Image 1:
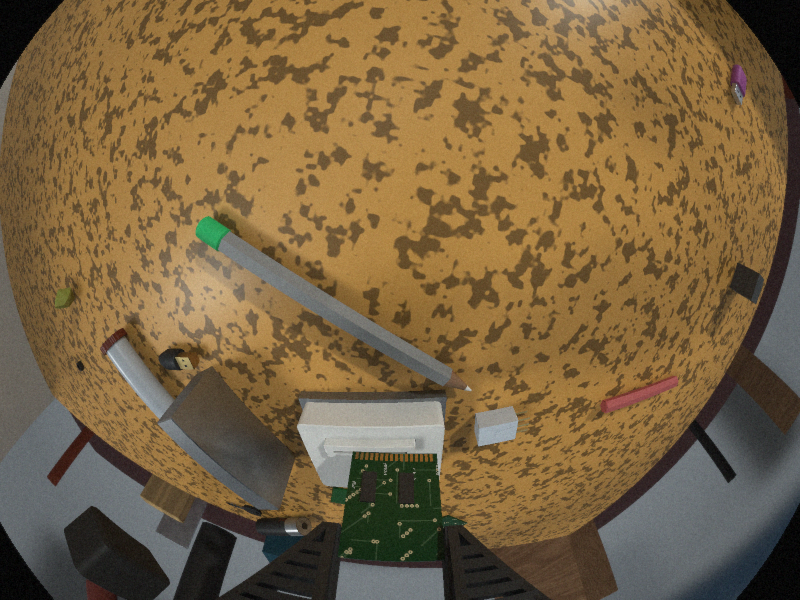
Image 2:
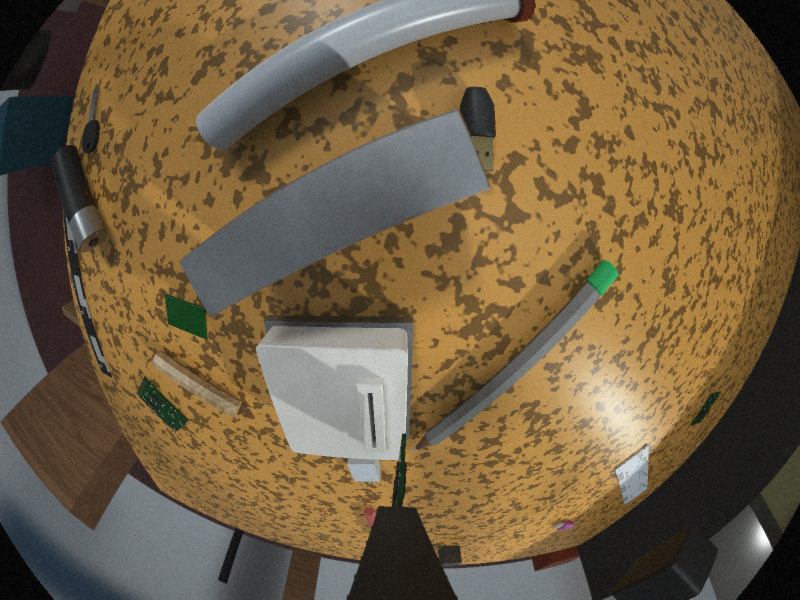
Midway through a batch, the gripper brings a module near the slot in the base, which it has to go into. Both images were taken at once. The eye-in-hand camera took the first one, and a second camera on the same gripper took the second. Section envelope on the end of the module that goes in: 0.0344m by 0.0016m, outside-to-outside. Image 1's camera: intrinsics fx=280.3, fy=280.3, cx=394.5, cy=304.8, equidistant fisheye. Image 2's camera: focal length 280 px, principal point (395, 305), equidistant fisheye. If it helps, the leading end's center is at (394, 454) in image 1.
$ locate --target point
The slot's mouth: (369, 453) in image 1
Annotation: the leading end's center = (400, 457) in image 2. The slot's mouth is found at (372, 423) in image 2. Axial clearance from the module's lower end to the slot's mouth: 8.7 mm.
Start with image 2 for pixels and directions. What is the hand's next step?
Swing the module's tail end 3° right, pivoting on its leading end. Roll it 4° counterclockwise, as seen from its tail end. Shift the module 12.4 mm left and 11.9 mm toward the camera. Then push it straight in.
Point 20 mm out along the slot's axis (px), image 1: (365, 489)
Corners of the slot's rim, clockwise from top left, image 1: (332, 450), (407, 451), (407, 454), (333, 453)
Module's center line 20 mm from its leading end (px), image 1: (393, 496)
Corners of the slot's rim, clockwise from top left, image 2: (367, 393), (372, 393), (376, 447), (372, 447)
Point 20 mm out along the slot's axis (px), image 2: (368, 463)
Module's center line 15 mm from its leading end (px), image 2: (398, 488)
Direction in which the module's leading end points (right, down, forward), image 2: [0.06, -0.41, 0.91]
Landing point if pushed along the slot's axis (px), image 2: (400, 442)
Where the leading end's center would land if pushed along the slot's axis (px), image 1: (395, 438)
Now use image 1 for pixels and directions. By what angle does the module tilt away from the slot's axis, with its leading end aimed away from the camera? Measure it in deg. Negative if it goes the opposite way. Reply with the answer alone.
-3
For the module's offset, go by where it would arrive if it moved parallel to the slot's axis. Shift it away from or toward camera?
Away
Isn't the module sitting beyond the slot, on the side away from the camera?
No
